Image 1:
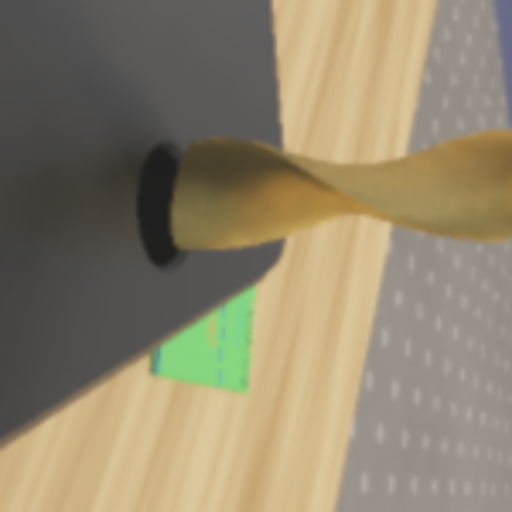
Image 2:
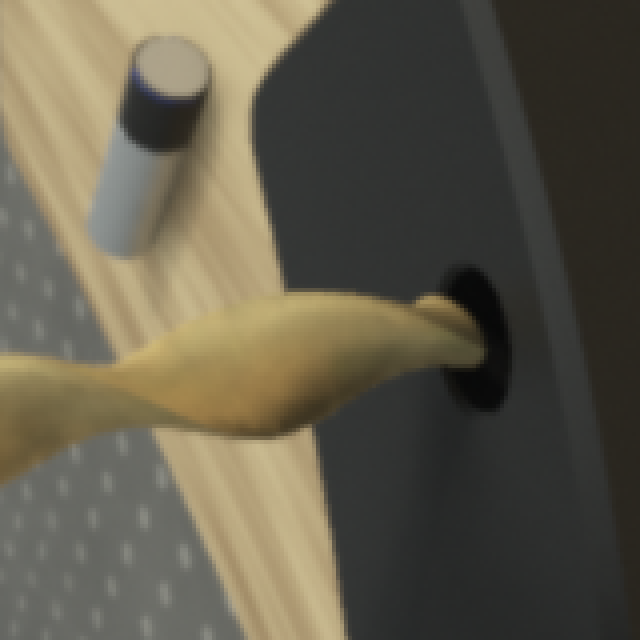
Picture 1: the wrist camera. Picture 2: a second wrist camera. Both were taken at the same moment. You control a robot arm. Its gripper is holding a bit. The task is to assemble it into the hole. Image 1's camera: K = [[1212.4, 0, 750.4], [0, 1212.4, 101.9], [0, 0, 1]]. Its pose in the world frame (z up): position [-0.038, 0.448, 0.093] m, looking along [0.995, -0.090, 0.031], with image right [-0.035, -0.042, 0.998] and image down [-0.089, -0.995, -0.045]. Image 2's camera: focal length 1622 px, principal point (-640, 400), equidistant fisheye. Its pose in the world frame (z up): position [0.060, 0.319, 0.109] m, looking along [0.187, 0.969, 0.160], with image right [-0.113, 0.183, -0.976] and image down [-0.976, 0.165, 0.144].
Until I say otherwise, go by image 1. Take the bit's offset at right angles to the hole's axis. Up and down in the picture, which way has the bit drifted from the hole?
Up

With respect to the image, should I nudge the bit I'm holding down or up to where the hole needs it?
down

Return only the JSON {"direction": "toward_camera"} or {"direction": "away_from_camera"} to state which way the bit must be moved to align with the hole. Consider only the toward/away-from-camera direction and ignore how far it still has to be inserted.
{"direction": "toward_camera"}

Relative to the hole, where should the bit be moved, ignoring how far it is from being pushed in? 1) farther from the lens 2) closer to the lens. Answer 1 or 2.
2
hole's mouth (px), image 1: (168, 206)
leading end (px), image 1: (186, 193)
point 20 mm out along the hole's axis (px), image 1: (389, 196)
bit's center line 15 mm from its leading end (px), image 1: (349, 189)
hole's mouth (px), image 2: (471, 341)
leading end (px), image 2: (449, 330)
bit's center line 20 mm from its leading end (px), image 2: (224, 376)
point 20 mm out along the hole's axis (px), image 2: (243, 379)
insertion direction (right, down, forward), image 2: [0.98, -0.14, -0.16]
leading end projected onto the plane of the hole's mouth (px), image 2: (462, 328)
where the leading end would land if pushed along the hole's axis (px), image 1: (173, 194)

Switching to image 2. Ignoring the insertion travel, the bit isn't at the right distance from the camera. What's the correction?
Bring it closer to the camera.

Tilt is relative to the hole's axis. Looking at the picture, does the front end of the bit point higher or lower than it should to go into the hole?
higher
